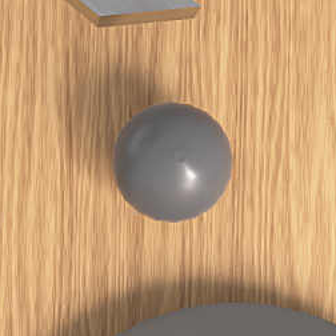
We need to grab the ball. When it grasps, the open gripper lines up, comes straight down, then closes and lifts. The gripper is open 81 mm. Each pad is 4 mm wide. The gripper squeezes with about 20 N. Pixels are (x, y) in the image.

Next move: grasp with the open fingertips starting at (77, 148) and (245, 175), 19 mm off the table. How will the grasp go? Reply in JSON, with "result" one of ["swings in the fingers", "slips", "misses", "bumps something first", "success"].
{"result": "success"}
